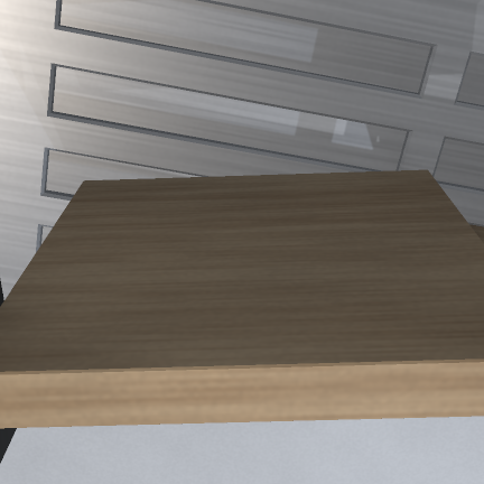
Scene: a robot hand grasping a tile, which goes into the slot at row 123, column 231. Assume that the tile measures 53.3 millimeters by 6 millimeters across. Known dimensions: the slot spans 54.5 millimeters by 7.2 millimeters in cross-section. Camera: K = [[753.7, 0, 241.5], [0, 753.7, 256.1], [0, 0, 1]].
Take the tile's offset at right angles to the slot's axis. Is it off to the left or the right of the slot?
right
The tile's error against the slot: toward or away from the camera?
Away
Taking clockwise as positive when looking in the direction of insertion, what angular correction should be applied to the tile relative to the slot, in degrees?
13°
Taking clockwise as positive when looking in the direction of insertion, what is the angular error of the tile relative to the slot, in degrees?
-13°
